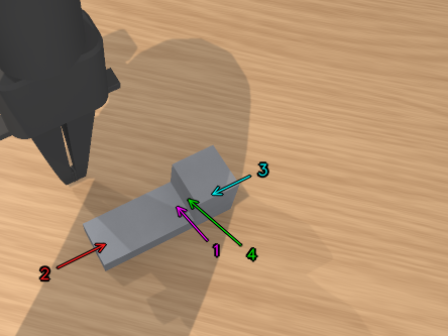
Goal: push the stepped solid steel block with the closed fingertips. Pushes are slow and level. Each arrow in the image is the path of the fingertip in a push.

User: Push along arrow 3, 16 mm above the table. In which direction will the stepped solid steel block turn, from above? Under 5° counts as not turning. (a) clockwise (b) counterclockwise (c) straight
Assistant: c
